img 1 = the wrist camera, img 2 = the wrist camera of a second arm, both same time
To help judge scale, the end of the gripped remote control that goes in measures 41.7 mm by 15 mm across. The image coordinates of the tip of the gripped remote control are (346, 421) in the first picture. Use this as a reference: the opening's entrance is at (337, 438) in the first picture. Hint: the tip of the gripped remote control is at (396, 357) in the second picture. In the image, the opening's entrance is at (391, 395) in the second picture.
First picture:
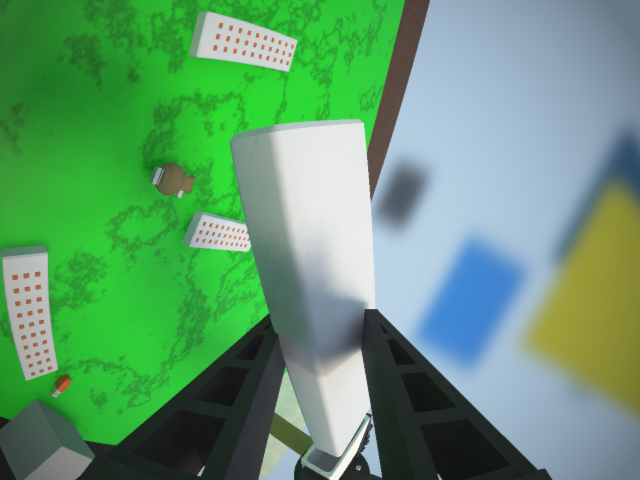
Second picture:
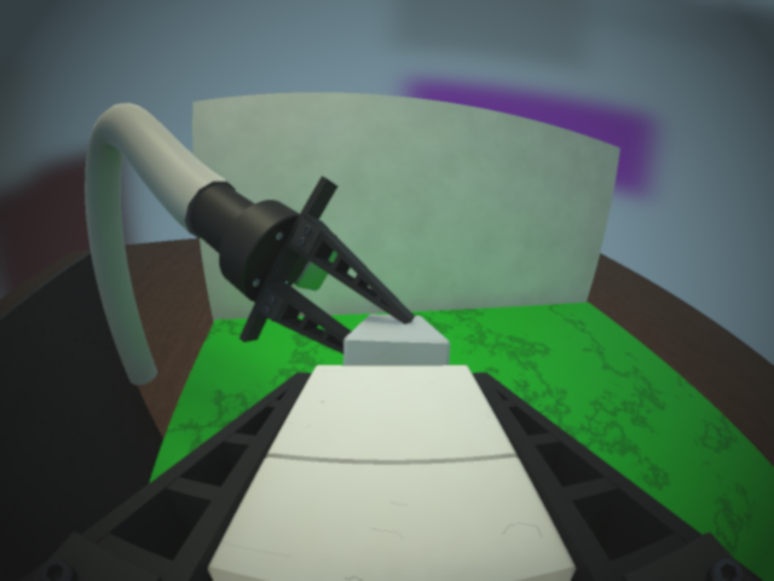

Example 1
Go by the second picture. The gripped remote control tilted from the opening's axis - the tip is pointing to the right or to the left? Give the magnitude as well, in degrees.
0°

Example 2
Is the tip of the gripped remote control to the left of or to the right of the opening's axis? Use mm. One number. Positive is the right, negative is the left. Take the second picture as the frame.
+2.0

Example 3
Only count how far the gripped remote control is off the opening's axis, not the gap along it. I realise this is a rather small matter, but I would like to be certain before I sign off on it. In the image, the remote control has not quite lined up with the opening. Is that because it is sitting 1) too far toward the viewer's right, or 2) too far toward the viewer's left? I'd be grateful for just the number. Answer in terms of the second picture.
1

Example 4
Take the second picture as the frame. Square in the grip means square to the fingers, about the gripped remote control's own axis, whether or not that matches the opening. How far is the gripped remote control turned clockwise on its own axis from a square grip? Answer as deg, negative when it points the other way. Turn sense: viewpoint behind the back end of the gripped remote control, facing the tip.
+29

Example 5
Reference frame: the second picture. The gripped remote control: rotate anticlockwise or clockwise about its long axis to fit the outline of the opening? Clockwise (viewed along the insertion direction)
clockwise

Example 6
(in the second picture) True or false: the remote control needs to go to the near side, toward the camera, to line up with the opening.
False

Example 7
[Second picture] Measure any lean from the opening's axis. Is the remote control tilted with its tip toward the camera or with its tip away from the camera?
It's tilted 9° with its tip toward the camera.

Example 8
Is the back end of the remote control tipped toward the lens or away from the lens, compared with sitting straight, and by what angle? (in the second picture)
Away from the lens, 9°
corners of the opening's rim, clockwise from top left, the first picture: (343, 406), (366, 417), (329, 474), (304, 459)
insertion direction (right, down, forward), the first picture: [-0.02, 0.86, 0.50]
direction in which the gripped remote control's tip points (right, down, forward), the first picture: [0.12, 0.90, 0.42]
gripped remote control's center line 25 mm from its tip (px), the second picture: (396, 346)
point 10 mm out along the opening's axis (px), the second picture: (391, 382)
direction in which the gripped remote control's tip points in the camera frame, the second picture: [0.00, 0.03, -1.00]
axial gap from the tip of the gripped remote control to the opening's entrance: 27.3 mm
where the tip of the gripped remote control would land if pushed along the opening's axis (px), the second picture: (397, 388)
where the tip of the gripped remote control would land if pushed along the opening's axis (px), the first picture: (342, 438)

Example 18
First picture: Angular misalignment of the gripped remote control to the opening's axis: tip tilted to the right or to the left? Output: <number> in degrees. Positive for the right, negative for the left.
+9

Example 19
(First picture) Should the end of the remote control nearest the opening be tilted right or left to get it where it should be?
left
